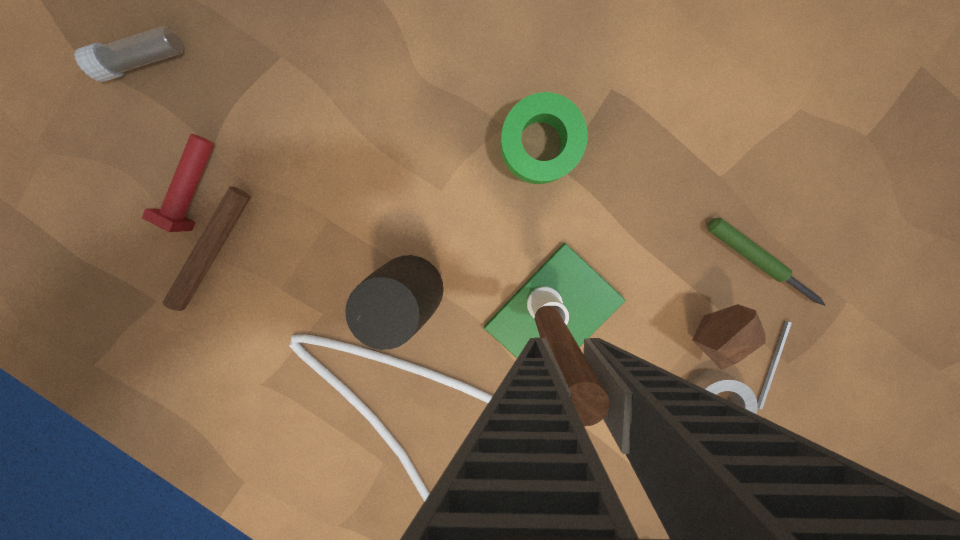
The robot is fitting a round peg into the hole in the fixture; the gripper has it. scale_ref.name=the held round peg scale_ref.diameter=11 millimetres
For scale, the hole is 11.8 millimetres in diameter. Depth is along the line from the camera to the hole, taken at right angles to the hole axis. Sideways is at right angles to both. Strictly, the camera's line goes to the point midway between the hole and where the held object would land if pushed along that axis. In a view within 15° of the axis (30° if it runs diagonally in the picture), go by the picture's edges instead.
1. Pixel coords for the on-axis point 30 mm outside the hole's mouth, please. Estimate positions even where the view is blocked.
(565, 337)

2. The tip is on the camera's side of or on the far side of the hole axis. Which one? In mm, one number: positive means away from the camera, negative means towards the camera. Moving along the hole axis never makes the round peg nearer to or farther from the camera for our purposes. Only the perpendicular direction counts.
-7

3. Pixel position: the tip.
(547, 317)

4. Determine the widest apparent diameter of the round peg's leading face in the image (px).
26

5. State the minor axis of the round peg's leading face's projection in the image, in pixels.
24

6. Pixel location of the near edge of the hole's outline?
(546, 307)

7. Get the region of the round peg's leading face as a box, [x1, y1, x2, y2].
[534, 305, 560, 330]

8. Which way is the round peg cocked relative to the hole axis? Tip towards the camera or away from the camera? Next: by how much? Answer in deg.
1.2 degrees away

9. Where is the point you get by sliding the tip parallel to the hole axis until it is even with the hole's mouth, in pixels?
(541, 308)

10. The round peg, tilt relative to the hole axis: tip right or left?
right

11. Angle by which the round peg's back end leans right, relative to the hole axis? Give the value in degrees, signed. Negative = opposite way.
-1.8

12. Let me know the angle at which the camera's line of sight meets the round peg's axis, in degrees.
16.5

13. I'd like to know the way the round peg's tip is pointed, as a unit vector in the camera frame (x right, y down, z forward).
[0.06, -0.14, 0.99]

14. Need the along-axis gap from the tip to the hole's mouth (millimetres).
17

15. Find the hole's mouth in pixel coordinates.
(553, 317)

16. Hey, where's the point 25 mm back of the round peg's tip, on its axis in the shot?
(555, 335)

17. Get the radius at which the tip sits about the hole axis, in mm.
7
